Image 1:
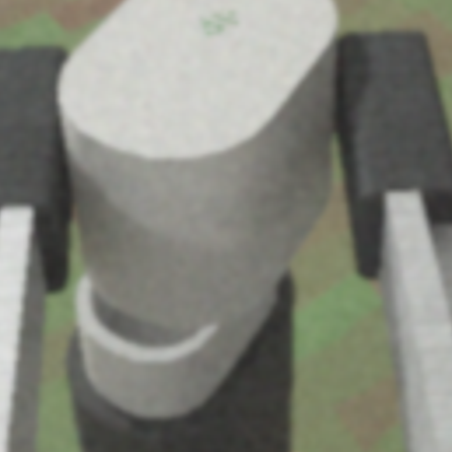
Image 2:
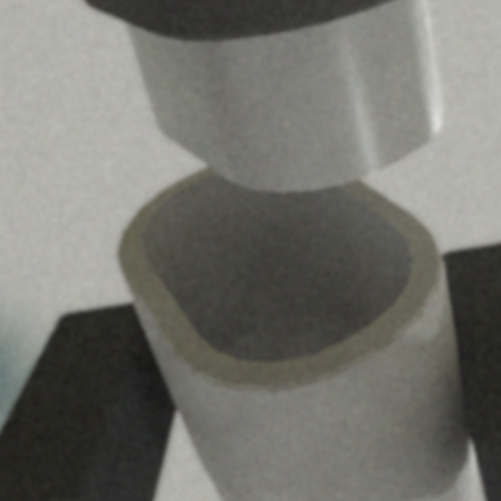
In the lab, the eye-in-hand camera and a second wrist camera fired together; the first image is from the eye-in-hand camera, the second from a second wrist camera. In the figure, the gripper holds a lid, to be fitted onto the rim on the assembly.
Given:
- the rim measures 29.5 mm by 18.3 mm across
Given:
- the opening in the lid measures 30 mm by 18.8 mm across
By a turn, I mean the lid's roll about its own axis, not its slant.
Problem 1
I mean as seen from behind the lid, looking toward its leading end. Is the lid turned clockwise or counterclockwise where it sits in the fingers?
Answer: clockwise

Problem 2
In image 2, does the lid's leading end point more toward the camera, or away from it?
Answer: toward

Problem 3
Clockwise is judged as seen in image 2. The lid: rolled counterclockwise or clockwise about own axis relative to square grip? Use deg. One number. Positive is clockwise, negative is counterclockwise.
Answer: -32
